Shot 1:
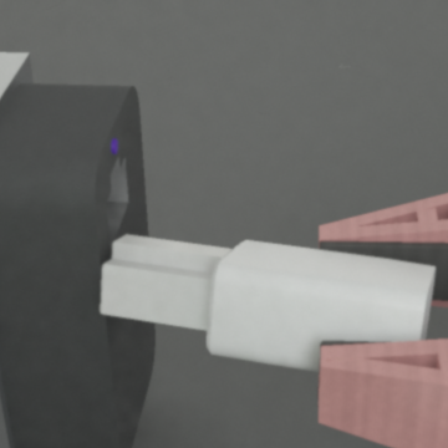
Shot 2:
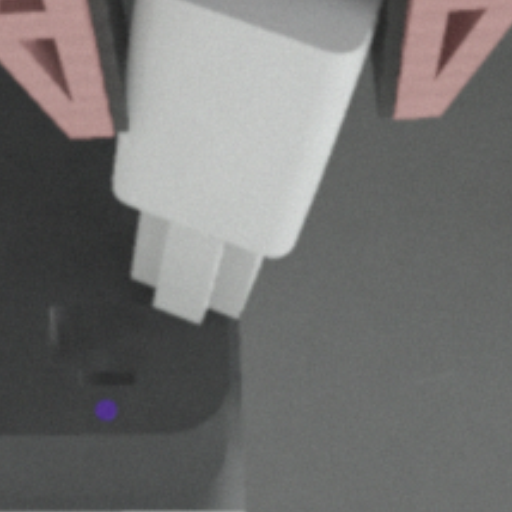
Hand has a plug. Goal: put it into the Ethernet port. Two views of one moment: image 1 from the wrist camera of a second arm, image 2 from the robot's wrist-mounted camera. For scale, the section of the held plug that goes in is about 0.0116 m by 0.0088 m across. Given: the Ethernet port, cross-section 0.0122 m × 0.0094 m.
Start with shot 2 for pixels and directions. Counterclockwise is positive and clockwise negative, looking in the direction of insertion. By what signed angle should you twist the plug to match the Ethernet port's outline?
+20.8°
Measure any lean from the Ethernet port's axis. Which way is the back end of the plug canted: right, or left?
It's canted right.
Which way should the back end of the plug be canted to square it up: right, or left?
It should be canted left.
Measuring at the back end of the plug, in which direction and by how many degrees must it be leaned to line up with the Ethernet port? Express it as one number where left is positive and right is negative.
+8.2°
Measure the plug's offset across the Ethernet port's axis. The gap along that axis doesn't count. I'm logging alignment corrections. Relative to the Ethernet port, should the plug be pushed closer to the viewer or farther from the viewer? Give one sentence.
It should be pushed closer to the viewer.
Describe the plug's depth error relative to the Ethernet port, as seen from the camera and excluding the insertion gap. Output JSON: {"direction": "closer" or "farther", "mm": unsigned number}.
{"direction": "farther", "mm": 5.6}
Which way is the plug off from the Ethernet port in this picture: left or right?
right
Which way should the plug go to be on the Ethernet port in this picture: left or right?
left
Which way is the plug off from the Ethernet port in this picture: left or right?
right
